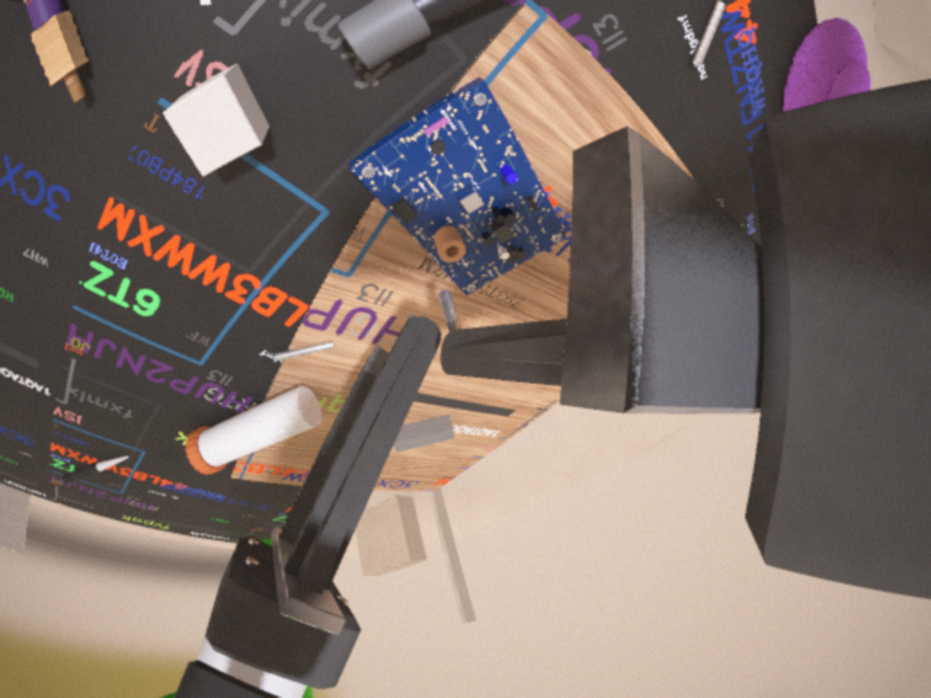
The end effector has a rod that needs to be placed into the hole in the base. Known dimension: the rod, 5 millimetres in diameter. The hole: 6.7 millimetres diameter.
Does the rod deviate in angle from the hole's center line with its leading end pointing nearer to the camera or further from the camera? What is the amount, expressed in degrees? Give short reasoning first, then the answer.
Leading end at [444, 294]
10 mm back along its center line: [449, 313]
If it were straight, that would be at [449, 312]
The difference has a component of 0.9 px further from the camera
At about 1.75 px/mm, that's 0.9 / 1.75 = 0.5 mm
Its rear end leans asin(0.5 / 10) = 3° that way, so its leading end points nearer to the camera
Answer: 3° nearer
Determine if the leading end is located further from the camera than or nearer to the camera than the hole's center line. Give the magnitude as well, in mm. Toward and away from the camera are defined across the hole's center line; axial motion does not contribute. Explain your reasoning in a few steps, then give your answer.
Leading end at [444, 294], hole at [452, 251]
Gap along the axis ≈ 29.3 mm
Pushed straight in, it lands at [429, 249]
Its miss has a component of 9.4 px nearer to the camera
Scale that way ≈ 1.7 px/mm
Offset = 9.4 / 1.7 = 5.5 mm
Answer: 5.5 mm nearer
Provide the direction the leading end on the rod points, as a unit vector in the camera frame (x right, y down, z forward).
[-0.26, -0.80, 0.55]
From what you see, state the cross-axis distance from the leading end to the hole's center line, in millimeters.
10.8
